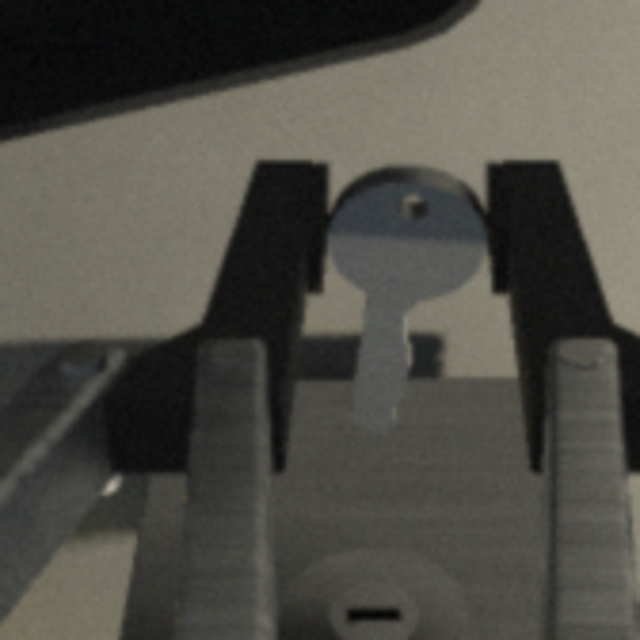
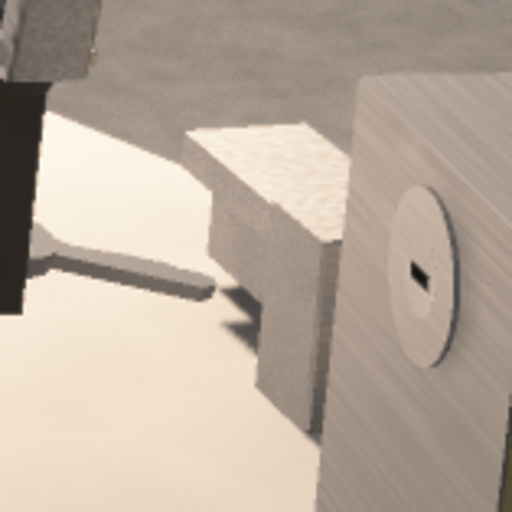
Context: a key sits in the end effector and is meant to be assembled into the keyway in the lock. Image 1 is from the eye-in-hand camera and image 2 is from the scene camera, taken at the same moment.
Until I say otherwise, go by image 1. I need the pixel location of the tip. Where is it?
x=377, y=426
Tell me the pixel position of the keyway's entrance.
x=374, y=614
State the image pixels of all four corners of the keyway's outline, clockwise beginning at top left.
x=346, y=608, x=400, y=606, x=401, y=620, x=347, y=622
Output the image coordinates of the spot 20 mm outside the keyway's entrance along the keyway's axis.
x=374, y=519
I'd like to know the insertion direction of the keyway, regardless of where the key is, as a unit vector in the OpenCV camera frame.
[-0.01, 0.90, 0.43]
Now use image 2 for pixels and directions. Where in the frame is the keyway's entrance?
x=420, y=276
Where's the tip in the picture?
x=213, y=288
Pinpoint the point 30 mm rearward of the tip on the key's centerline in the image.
x=45, y=250
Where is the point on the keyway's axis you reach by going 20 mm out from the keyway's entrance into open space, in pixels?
x=310, y=280
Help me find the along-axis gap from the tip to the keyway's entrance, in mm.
37.1 mm
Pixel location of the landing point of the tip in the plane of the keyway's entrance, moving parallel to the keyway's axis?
x=418, y=281
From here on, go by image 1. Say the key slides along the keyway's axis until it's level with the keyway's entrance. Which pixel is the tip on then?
x=376, y=609
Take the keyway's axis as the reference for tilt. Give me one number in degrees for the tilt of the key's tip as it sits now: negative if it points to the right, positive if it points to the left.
+6°
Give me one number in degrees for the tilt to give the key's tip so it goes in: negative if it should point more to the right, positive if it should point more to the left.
-6°
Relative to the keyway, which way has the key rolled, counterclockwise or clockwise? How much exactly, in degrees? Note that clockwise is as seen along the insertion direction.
Clockwise, 3°
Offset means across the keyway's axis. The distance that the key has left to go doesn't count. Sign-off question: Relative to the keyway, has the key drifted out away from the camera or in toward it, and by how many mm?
Out away from the camera, 1.1 mm
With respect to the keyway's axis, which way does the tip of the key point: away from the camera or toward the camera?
Away
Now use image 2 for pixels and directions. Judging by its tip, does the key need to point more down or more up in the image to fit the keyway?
up
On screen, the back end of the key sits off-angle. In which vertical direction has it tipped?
Up
